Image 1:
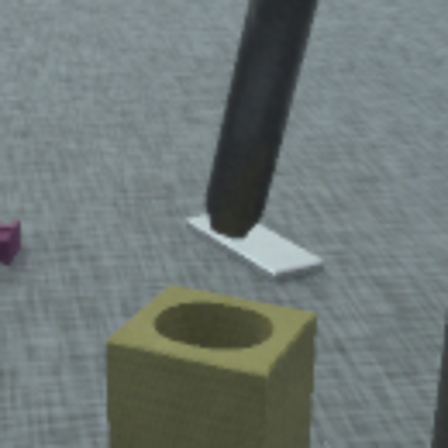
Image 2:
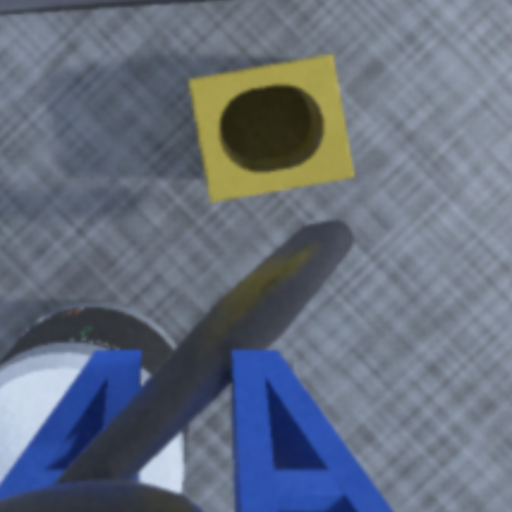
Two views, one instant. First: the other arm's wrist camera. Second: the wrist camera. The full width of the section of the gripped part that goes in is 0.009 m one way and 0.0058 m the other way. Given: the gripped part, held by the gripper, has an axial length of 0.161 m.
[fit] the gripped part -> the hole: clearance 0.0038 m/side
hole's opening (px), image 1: (213, 325)
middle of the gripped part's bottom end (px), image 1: (228, 231)
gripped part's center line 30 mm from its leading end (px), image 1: (275, 35)
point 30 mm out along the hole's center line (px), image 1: (216, 108)
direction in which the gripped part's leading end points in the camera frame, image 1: [-0.19, 0.82, 0.54]
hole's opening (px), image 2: (271, 128)
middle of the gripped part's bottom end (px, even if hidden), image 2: (327, 237)
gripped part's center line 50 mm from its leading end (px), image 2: (267, 299)
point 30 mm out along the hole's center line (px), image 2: (278, 136)
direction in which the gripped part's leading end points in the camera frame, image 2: [0.24, -0.05, 0.97]
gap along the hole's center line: 6 mm
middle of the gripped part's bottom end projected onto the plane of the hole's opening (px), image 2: (324, 232)
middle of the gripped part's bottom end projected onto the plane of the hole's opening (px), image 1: (227, 271)
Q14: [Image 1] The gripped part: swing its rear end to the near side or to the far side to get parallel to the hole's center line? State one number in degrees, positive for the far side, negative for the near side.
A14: +5
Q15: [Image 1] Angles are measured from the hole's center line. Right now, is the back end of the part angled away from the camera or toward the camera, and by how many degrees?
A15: Toward the camera, 5 degrees
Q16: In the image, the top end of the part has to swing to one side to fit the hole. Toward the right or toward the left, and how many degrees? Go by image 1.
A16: Toward the left, 11°
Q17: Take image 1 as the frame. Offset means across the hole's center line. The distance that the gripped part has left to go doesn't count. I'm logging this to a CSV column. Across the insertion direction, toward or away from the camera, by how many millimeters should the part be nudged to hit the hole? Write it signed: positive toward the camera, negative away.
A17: 18
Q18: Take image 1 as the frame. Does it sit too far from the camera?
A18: Yes.
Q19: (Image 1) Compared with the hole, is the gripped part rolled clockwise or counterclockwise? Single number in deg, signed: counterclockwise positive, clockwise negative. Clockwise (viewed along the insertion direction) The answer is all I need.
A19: +3
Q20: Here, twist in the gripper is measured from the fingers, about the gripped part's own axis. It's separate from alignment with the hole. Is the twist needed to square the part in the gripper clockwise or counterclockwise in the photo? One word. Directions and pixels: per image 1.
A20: clockwise
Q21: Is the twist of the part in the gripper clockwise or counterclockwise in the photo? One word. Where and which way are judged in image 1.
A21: counterclockwise
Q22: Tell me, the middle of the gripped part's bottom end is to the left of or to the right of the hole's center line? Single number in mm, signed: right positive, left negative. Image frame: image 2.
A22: +8
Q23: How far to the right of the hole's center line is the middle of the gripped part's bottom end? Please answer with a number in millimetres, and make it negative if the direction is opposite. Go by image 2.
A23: +8
